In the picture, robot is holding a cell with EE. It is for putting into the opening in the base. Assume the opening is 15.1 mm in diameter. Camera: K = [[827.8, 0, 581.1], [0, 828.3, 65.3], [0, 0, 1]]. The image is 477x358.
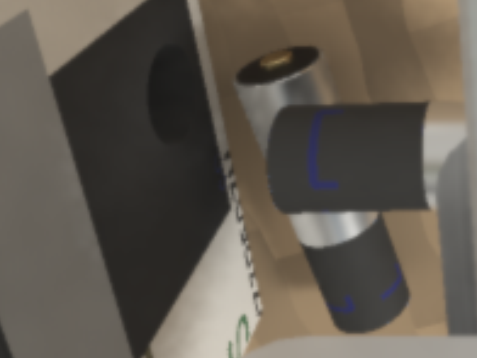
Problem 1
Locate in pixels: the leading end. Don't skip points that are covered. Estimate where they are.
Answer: [284, 159]
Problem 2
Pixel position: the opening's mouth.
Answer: [172, 94]
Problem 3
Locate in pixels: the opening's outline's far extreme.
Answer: [194, 95]
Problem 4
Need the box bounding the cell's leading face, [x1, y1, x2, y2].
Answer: [264, 105, 302, 214]
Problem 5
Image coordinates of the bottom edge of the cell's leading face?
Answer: [284, 213]
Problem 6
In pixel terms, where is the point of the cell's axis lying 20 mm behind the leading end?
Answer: [435, 155]
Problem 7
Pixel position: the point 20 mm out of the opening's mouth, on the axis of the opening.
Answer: [311, 92]
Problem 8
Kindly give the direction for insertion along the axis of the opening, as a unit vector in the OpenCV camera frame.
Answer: [-1.00, 0.02, -0.04]
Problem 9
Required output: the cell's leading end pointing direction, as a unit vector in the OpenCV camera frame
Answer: [-1.00, 0.03, -0.01]
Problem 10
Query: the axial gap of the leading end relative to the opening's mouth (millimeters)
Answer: 20 mm
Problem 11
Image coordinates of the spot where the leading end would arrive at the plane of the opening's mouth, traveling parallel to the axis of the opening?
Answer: [131, 162]
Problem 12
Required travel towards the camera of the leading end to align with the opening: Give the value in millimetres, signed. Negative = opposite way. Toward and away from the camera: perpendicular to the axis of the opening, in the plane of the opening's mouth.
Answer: -12
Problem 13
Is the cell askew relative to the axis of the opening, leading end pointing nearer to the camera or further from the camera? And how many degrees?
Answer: Further, 2 degrees
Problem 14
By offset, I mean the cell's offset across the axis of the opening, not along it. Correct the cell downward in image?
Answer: No
